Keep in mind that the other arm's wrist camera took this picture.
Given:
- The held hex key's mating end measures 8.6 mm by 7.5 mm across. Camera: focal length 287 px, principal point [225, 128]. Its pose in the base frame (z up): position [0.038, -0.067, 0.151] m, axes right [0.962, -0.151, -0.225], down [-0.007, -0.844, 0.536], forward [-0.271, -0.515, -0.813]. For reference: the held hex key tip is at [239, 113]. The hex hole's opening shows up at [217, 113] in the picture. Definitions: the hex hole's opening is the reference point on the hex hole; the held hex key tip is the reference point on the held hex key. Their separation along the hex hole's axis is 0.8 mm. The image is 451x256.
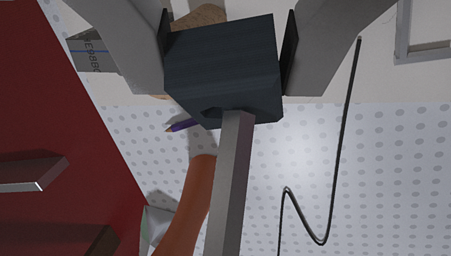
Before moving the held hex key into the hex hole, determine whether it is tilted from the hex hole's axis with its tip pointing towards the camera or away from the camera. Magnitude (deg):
Towards, 2°
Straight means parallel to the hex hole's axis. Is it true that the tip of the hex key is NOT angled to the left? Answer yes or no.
yes
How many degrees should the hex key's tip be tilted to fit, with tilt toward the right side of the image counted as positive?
-11°
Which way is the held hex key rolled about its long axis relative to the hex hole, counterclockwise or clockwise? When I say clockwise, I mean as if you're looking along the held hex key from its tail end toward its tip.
Clockwise
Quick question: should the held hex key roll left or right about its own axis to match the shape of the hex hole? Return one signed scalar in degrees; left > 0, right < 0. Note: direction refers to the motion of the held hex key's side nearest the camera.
16
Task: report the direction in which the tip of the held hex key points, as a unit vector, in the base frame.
[0.07, 0.66, -0.75]
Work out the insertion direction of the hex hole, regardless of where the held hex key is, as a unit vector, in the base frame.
[-0.12, 0.66, -0.74]
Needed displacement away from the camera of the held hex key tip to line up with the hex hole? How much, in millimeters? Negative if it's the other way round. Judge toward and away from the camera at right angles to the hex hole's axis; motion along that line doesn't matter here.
1
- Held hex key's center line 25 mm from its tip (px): [224, 221]
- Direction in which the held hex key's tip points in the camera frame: [0.14, -0.96, 0.25]
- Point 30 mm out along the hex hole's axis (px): [223, 244]
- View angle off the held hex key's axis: 72°
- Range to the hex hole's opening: 7.1 cm
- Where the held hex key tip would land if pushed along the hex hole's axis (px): [238, 110]
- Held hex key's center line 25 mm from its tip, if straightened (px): [246, 222]
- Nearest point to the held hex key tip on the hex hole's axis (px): [218, 116]
